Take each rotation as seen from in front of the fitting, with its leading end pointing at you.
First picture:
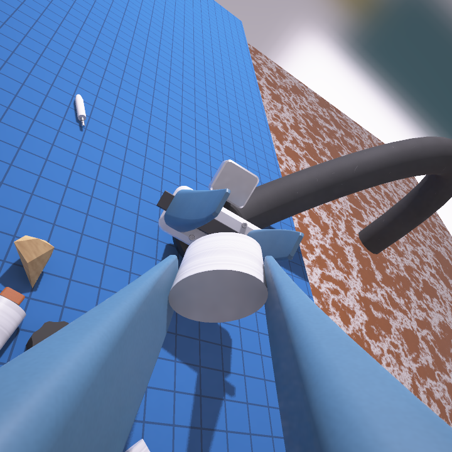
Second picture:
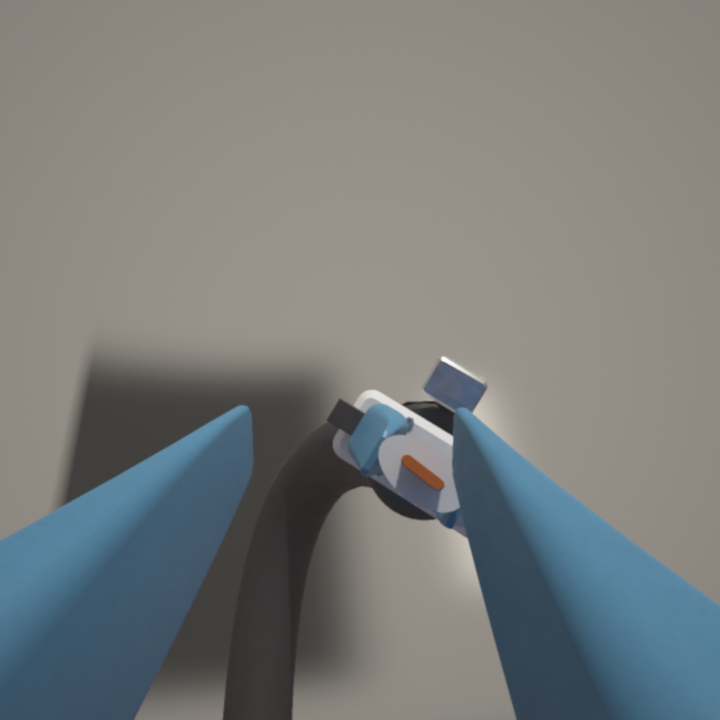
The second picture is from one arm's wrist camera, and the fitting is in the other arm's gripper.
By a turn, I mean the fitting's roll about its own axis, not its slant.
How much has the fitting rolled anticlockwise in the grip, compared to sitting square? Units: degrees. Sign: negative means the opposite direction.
-6

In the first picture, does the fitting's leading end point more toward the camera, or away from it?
Away

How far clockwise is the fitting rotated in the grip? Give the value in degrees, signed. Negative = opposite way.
6
